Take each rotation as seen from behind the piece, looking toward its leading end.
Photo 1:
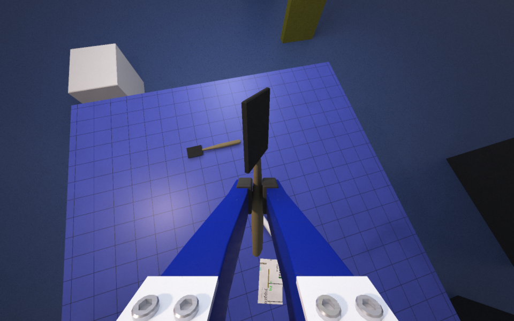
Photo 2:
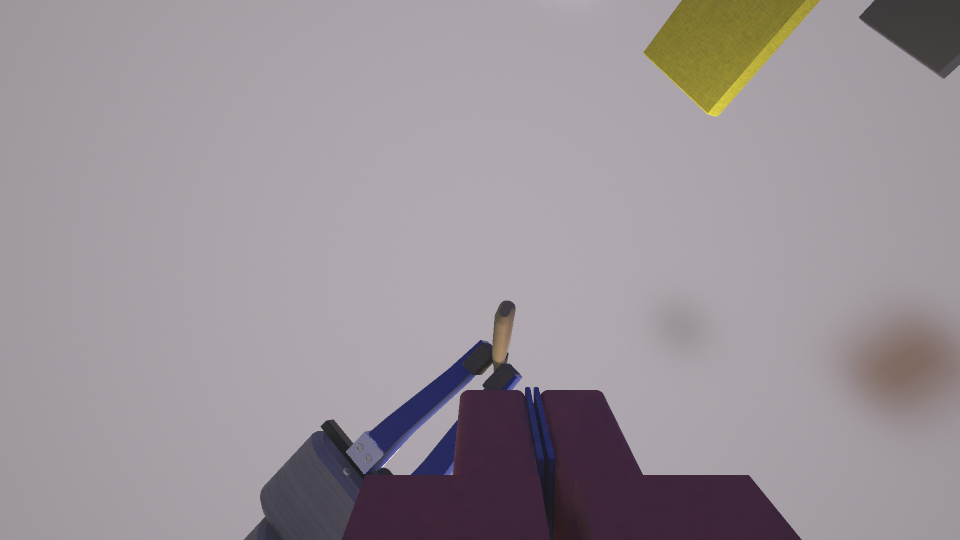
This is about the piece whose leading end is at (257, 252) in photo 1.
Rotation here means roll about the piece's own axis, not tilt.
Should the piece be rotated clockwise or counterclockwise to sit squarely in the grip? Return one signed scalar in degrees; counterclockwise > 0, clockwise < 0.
23

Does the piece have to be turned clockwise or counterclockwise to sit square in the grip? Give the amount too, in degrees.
Counterclockwise, 23°
